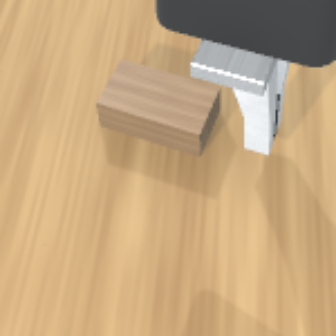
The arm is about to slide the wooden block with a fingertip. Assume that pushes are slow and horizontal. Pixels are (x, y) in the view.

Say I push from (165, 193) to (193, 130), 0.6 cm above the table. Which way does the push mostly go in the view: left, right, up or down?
up

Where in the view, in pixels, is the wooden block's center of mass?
(159, 106)

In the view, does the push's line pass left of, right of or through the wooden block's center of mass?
Right of it

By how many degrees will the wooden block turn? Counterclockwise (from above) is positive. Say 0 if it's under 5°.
31
